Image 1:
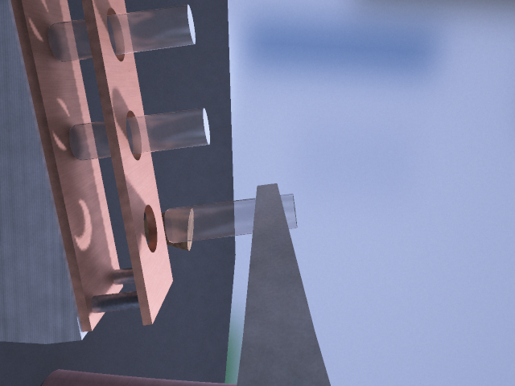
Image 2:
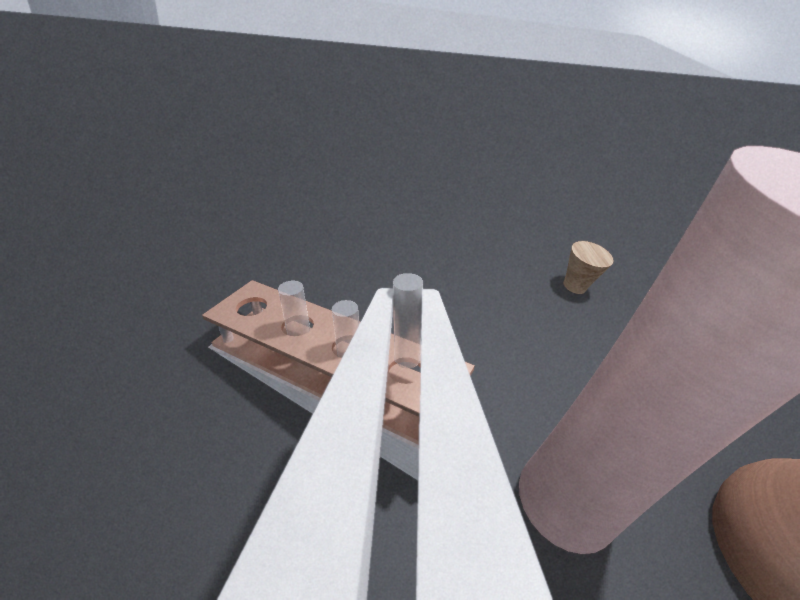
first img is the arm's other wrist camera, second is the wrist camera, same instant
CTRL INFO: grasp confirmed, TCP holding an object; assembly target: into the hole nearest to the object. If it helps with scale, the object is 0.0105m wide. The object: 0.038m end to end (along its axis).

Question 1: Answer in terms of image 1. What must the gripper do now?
It's lined up and straight, so guide it straight in.
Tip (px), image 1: (168, 226)
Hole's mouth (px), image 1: (150, 228)
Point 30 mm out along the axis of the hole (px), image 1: (250, 216)
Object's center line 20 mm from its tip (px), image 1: (234, 218)
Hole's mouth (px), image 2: (405, 370)
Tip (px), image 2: (407, 359)
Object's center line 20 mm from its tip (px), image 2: (407, 321)
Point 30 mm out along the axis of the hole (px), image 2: (406, 312)
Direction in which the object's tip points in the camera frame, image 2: [-0.01, 0.80, 0.60]
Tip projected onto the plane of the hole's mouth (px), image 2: (407, 368)
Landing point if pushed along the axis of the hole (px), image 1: (151, 228)
